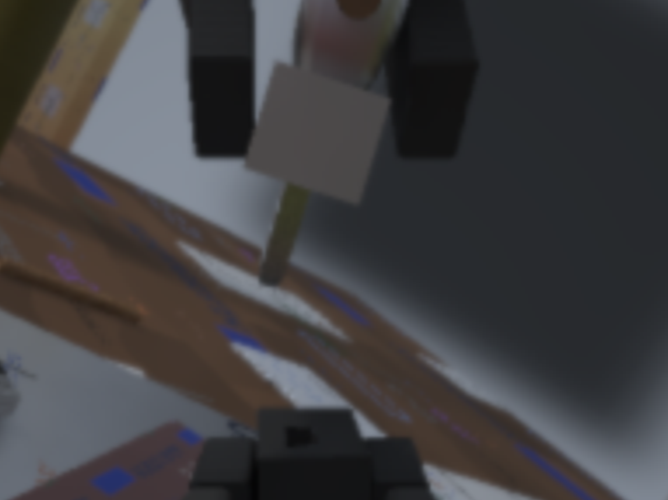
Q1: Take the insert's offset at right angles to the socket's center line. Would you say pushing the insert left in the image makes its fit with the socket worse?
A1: Yes
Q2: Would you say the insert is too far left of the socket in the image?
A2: Yes
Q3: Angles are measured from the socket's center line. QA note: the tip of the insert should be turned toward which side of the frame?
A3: Right
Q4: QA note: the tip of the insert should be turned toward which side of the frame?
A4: Right
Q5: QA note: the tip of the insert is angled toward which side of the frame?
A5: Left
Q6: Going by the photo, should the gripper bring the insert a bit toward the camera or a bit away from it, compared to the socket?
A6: A bit toward the camera, 3 mm.
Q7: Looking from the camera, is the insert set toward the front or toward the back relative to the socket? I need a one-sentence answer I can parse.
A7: It is set toward the back.
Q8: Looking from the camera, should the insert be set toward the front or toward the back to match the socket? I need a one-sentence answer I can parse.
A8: It should be set toward the front.
